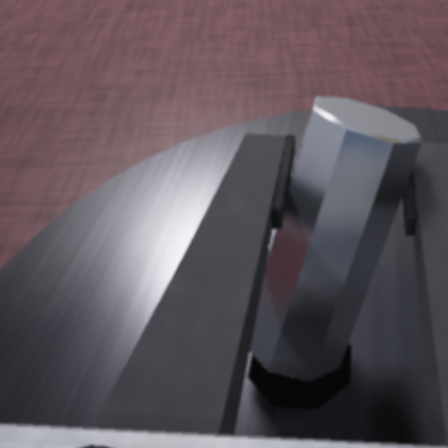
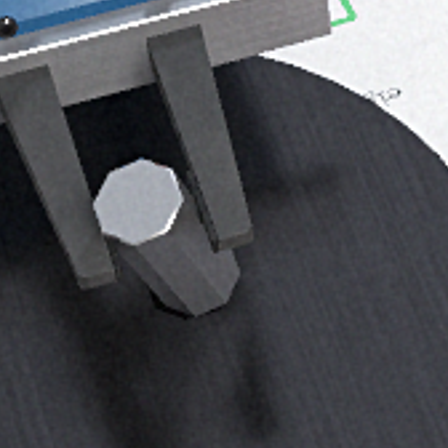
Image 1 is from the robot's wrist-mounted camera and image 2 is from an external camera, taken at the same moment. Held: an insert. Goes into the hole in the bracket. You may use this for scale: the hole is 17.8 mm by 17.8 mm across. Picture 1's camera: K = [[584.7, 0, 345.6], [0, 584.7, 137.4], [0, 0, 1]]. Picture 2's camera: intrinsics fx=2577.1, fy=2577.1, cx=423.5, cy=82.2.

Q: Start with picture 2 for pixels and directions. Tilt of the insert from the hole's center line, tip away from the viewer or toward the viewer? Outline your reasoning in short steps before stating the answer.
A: Tip at (198, 275)
30 mm back along its center line: (157, 225)
If it were straight, that would be at (182, 180)
The difference has a component of 33.0 px toward the viewer
At about 3.7 px/mm, that's 33.0 / 3.7 = 8.9 mm
Its upper end leans asin(8.9 / 30) = 17° that way, so its tip points away from the viewer
Answer: away
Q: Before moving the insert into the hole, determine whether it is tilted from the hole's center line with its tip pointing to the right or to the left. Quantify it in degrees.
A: right, 12 deg
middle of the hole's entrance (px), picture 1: (300, 361)
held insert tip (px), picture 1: (292, 344)
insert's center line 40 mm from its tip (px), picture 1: (361, 135)
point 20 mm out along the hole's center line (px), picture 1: (300, 282)
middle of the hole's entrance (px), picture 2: (191, 284)
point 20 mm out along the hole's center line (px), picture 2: (180, 221)
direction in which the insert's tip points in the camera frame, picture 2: [0.20, 0.40, 0.89]
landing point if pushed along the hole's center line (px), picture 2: (200, 285)
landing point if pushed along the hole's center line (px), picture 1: (292, 355)
